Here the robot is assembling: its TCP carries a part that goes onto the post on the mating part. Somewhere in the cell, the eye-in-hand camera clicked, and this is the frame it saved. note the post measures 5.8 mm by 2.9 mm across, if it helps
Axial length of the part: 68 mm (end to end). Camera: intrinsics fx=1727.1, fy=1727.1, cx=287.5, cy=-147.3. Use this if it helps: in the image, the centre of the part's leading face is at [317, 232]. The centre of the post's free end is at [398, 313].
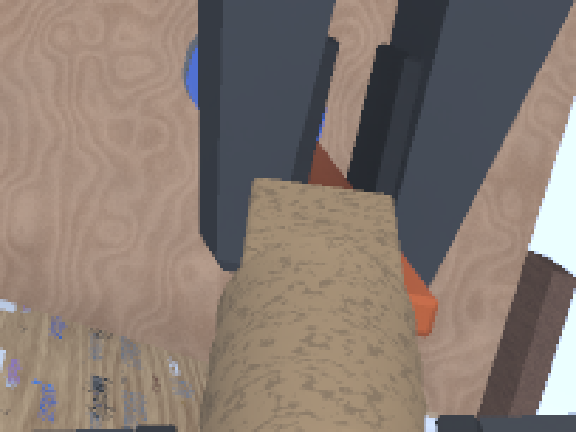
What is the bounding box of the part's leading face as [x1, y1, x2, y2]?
[240, 175, 394, 290]
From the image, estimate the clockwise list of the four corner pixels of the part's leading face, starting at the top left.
[253, 175], [394, 194], [380, 290], [240, 271]
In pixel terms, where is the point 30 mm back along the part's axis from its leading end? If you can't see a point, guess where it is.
[314, 422]
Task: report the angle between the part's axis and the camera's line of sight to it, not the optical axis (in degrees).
19 degrees
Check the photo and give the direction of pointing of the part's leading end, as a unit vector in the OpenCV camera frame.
[0.02, -0.11, 0.99]
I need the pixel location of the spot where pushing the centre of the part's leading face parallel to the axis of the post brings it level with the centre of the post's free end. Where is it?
[312, 225]
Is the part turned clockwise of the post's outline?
No.
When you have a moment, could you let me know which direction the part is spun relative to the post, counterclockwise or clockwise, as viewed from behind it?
Counterclockwise
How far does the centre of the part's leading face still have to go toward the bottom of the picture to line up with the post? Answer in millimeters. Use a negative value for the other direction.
6.7
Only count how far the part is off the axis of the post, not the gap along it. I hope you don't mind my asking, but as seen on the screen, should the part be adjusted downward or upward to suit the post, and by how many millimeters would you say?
Downward, 6.7 mm
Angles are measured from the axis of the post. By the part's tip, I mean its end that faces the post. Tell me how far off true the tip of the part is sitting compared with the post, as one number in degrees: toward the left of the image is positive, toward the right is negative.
-11°
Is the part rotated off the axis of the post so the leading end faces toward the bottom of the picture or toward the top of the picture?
Up
